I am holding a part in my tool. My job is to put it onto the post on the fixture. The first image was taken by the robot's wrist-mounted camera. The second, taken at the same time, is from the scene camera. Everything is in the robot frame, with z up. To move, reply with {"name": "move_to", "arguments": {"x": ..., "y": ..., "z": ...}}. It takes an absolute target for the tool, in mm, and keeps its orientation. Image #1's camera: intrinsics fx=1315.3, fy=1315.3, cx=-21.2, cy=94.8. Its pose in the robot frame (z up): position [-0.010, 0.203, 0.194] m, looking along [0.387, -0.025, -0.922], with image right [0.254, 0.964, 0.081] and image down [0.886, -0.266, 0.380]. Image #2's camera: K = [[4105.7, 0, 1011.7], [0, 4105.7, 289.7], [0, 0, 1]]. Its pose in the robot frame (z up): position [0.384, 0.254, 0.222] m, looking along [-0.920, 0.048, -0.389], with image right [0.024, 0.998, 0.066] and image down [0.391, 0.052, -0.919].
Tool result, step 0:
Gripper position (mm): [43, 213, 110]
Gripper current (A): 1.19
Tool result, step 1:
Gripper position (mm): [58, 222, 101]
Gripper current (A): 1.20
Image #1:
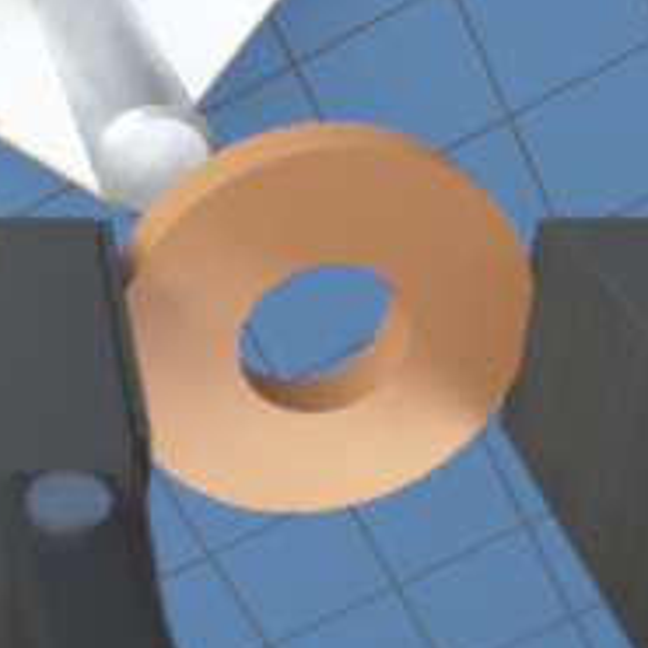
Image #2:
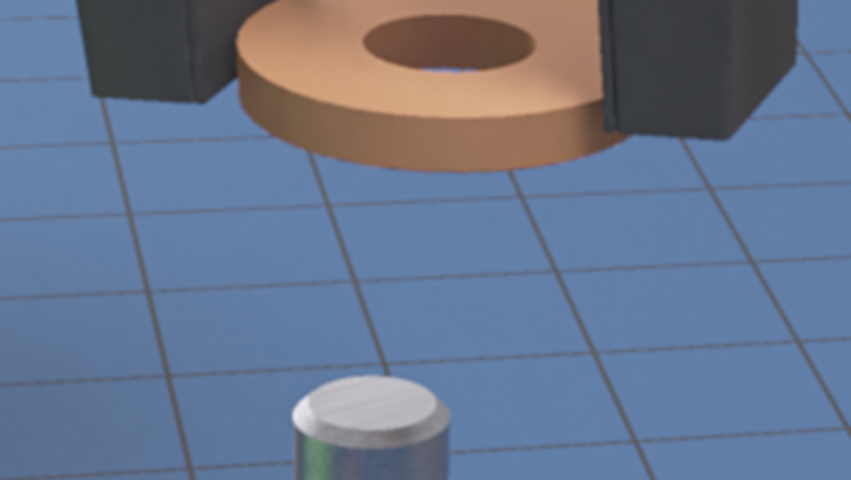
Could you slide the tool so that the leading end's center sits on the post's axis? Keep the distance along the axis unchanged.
{"name": "move_to", "arguments": {"x": 57, "y": 216, "z": 101}}

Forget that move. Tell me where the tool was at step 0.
[43, 213, 110]

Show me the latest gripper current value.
1.20 A

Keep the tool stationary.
{"name": "move_to", "arguments": {"x": 58, "y": 222, "z": 101}}
